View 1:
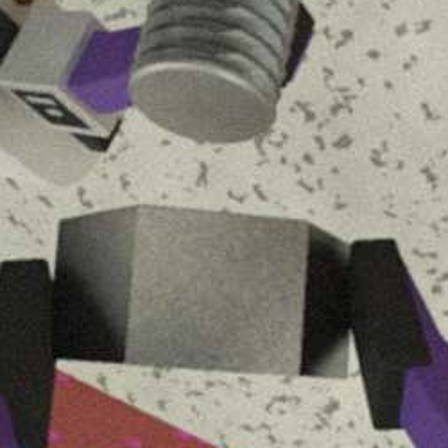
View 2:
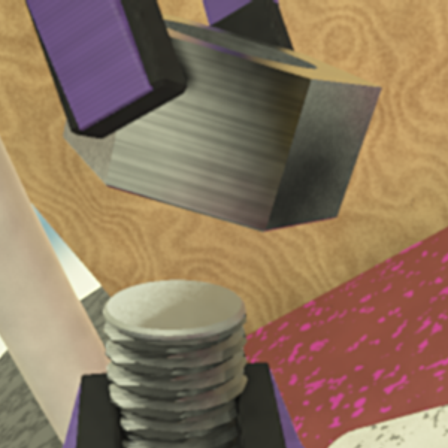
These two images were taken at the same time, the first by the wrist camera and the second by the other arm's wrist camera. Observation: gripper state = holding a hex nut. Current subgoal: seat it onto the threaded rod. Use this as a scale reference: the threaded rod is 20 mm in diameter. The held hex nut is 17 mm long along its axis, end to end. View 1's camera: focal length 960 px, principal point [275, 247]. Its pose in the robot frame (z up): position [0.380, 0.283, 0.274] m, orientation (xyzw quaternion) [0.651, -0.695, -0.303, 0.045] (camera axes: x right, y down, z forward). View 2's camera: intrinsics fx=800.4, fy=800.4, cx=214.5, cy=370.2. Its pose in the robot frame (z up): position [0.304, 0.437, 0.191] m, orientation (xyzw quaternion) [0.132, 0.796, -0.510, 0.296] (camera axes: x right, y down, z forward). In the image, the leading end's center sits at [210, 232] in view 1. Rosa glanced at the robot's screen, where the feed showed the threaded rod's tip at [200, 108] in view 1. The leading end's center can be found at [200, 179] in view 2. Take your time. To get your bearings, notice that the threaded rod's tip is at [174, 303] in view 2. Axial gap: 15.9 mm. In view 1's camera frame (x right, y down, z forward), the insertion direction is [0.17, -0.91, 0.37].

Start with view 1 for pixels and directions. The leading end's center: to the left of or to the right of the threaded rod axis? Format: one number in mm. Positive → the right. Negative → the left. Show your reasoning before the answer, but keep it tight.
Leading end at [210, 232], threaded rod at [200, 108]
Gap along the axis ≈ 15.9 mm
Pushed straight on, it lands at [235, 121]
Its miss has a component of 37.1 px to the right
Scale that way ≈ 7.75 px/mm
Offset = 37.1 / 7.75 = 4.8 mm
Answer: 4.8

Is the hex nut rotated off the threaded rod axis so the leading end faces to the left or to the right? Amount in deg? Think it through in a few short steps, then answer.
Leading end at [210, 232]
10 mm back along its center line: [204, 312]
If it were straight, that would be at [194, 307]
The difference has a component of 11.7 px to the right
At about 8.24 px/mm, that's 11.7 / 8.24 = 1.4 mm
Its back end leans asin(1.4 / 10) = 8° that way, so its leading end points to the left
Answer: left, 8 degrees

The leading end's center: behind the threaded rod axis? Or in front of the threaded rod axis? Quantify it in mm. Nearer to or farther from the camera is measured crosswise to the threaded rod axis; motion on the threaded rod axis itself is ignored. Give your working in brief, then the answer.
View 1: leading end at [210, 232], threaded rod at [200, 108]
View 2: leading end at [200, 179], threaded rod at [174, 303]
Let g be the gap along the axis, d the offset away from view 1's camera, and s the offset to the right in view 1
s ≈ 4.8 mm
In view 1 it looks 14.4 mm out along the axis: 0.88 g + 0.48 d - 0.01 s = 14.4
In view 2 it looks 3.8 mm across the axis (right is positive): 0.8 d + 0.6 s = 3.8
Solving: g = 15.8 mm, d = 1.2 mm
Answer: behind, 1.2 mm

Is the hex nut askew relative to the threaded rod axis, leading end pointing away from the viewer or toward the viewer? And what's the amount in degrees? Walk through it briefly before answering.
If it were straight, the hex nut would be seen about 68° from end-on
It's seen about 82° from end-on
Its back end leans 82 - 68 = 14° away from the viewer, so its leading end points toward the viewer
Answer: toward, 14 degrees
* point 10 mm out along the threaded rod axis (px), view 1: [183, 177]
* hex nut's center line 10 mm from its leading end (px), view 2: [220, 101]
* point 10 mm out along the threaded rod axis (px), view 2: [172, 231]
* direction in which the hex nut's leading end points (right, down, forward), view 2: [-0.26, 0.86, 0.44]
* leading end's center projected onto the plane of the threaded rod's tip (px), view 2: [202, 294]
